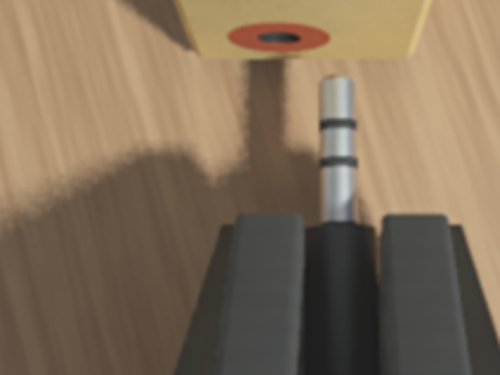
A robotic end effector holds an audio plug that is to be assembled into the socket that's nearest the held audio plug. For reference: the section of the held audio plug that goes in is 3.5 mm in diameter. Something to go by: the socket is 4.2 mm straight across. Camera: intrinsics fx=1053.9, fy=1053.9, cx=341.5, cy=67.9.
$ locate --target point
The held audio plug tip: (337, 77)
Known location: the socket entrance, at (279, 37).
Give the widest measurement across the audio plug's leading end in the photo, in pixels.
26
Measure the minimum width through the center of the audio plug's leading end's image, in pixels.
7
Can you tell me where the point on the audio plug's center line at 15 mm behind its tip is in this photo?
(340, 240)
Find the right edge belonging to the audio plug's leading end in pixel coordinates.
(350, 77)
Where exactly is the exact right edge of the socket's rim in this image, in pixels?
(301, 37)
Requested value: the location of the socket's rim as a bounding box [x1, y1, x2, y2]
[256, 31, 301, 44]
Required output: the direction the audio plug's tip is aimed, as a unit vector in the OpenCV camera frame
[-0.02, -0.96, 0.28]
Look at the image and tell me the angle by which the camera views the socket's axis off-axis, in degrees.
73
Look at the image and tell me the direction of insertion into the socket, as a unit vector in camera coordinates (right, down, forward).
[0.00, -0.97, 0.26]
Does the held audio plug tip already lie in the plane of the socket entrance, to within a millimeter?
no
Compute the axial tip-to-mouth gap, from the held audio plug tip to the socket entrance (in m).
0.0036
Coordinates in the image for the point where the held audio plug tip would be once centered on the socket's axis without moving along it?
(278, 75)
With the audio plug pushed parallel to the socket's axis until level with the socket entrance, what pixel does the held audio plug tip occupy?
(337, 40)
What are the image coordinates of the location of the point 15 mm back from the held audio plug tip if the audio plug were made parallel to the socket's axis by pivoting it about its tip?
(337, 240)
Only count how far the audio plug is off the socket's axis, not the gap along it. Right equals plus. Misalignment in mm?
5.4 mm
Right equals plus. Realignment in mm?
-5.4 mm
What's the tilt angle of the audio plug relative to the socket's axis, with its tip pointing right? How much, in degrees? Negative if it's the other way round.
-1
